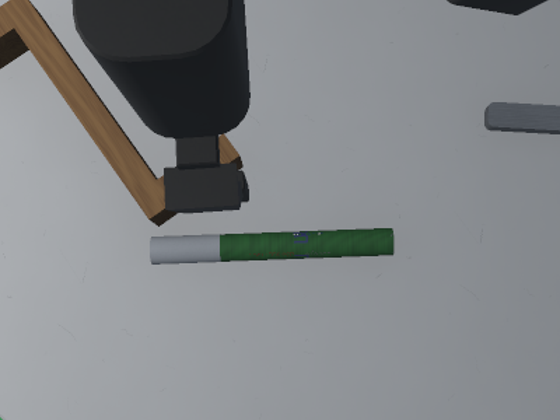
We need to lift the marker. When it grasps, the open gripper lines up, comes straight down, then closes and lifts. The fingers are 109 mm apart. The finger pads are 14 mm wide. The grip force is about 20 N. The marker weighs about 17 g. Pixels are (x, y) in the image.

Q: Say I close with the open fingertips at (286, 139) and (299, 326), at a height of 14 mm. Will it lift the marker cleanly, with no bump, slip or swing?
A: No
